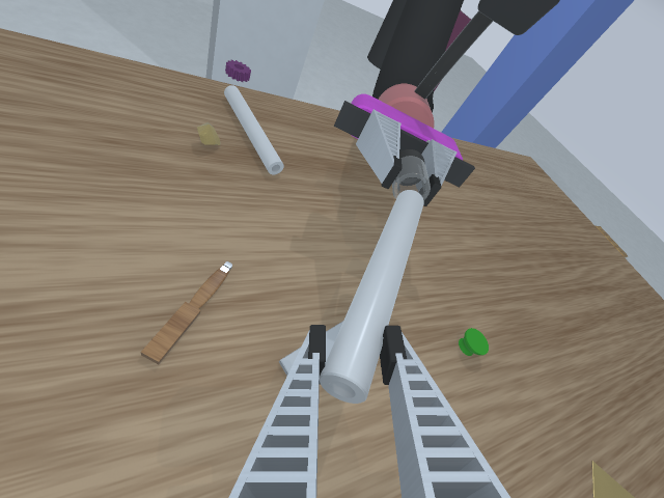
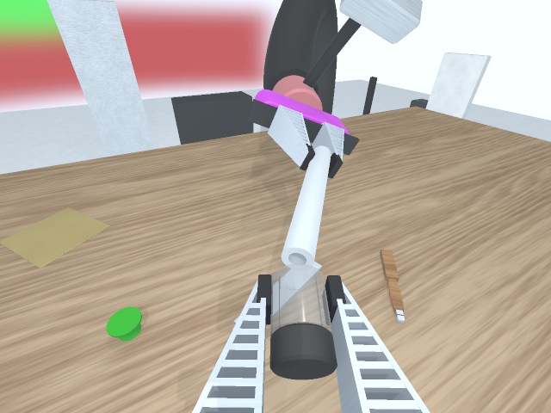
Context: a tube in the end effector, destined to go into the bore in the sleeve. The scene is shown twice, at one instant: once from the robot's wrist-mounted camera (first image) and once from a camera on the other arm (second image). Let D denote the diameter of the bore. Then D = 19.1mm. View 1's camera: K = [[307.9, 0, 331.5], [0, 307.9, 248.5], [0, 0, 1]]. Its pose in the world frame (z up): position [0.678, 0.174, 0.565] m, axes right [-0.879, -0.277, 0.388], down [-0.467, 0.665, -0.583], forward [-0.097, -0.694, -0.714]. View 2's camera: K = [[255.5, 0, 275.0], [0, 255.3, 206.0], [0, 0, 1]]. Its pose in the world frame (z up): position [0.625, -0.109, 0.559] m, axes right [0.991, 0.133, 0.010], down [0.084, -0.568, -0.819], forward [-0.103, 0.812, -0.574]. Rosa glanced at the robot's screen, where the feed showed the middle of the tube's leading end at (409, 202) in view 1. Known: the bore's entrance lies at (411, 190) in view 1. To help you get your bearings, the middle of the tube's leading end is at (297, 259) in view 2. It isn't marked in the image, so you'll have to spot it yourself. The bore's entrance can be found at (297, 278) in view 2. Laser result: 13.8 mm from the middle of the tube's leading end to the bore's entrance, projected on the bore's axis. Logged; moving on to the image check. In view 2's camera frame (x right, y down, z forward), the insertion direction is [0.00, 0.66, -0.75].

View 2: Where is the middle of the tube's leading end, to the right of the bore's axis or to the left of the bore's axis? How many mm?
right, 0.7 mm
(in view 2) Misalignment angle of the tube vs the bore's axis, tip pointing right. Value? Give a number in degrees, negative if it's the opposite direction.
-13
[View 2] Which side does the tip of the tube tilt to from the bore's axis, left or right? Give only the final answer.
left
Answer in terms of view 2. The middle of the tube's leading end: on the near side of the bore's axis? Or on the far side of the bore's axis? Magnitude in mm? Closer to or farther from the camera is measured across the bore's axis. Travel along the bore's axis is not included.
far side, 2.1 mm
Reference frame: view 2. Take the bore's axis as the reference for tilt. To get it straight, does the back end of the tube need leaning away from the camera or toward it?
Toward the camera
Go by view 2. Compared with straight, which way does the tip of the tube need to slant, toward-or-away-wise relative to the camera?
Away from the camera
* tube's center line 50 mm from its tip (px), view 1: (394, 244)
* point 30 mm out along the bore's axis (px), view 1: (414, 213)
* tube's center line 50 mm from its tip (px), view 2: (309, 207)
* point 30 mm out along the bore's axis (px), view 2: (294, 235)
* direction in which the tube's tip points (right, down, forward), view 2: [-0.24, 0.58, -0.78]
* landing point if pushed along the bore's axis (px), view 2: (299, 281)
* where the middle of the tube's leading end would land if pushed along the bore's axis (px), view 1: (408, 191)
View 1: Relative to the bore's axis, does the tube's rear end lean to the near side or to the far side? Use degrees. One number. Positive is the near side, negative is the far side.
5
